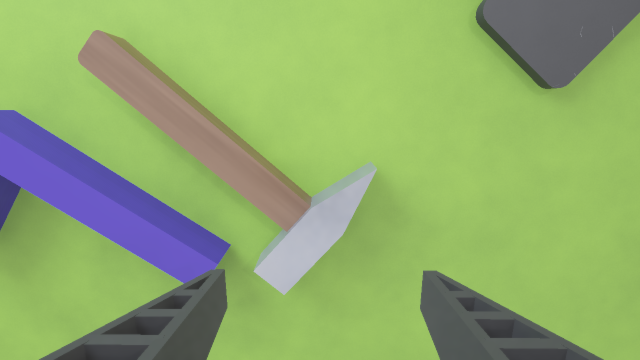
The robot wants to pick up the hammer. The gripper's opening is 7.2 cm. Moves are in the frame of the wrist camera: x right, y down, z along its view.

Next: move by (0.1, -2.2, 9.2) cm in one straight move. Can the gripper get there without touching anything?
No.

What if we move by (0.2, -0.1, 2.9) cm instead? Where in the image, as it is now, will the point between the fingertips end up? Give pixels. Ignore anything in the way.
(326, 263)
